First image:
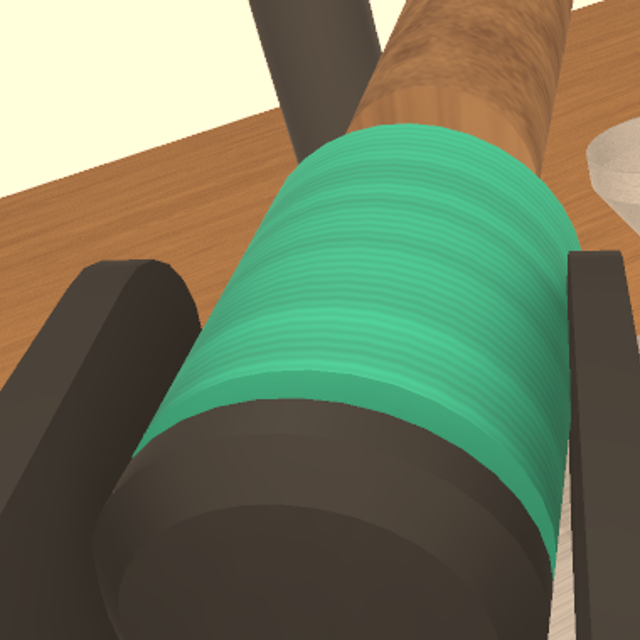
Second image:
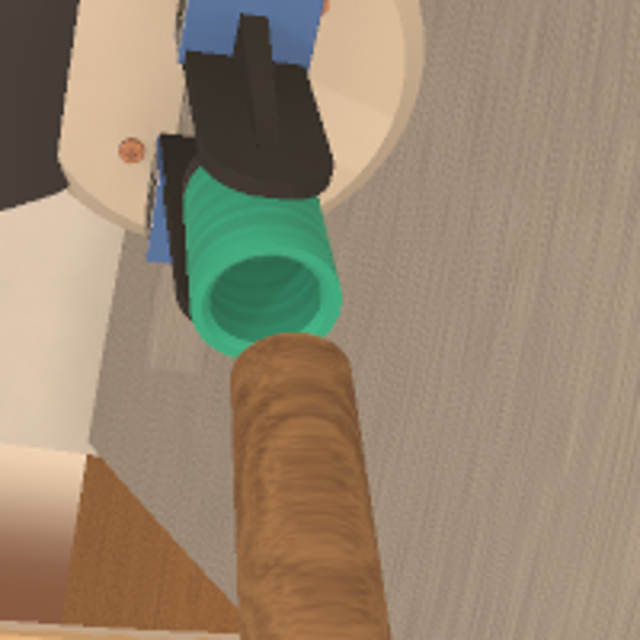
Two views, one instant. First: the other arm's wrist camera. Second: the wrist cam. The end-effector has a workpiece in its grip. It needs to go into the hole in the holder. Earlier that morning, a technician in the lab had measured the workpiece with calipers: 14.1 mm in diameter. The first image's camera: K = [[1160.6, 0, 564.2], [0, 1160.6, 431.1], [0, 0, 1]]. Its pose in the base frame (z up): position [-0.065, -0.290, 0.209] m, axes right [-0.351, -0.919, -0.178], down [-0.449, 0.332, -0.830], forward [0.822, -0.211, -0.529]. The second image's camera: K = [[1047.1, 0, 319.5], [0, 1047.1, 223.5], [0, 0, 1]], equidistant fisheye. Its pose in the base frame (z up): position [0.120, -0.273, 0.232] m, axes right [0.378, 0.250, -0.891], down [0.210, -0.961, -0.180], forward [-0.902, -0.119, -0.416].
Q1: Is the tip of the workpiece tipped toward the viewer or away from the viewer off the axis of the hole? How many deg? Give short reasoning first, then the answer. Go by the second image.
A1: If it were straight, the workpiece would be seen about 45° from end-on
It's seen about 45° from end-on
Its rear end leans 45 - 45 = 0°
=> 0°
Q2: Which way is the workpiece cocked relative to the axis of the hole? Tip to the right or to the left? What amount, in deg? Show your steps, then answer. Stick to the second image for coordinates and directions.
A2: Tip at (291, 377)
30 mm back along its center line: (310, 593)
If it were straight, that would be at (328, 591)
The difference has a component of 18.1 px to the left
At about 10.38 px/mm, that's 18.1 / 10.38 = 1.7 mm
Its rear end leans asin(1.7 / 30) = 3° that way, so its tip points to the right
=> 3° right
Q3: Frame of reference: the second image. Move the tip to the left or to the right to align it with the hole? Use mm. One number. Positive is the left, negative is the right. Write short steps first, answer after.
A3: Tip at (291, 377), hole at (266, 306)
Gap along the axis ≈ 14.3 mm
Pushed straight in, it lands at (277, 297)
Its miss has a component of 12.0 px to the right
Scale that way ≈ 7.89 px/mm
Offset = 12.0 / 7.89 = 1.5 mm
=> 1.5
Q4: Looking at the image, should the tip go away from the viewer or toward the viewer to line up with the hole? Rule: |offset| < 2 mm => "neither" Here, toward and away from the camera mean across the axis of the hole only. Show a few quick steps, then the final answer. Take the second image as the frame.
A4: The second image: tip at (291, 377), hole at (266, 306)
The first image: tip at (437, 181), hole at (424, 275)
Let g be the gap along the axis, d the offset away from the second image's camera, and s the offset to the right in the second image
s ≈ 1.5 mm
In the second image it looks 8.6 mm out along the axis: 0.66 g + 0.75 d - 0.01 s = 8.6
In the first image it looks -1.1 mm across the axis (right is positive): 1.0 d + 0.02 s = -1.1
Solving: g = 14.3 mm, d = -1.1 mm
=> neither
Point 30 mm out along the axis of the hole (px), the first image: (485, 79)
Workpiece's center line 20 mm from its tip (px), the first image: (476, 58)
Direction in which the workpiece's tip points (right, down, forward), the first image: [-0.08, 0.67, -0.74]
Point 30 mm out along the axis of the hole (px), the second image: (296, 488)
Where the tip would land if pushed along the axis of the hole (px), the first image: (401, 289)
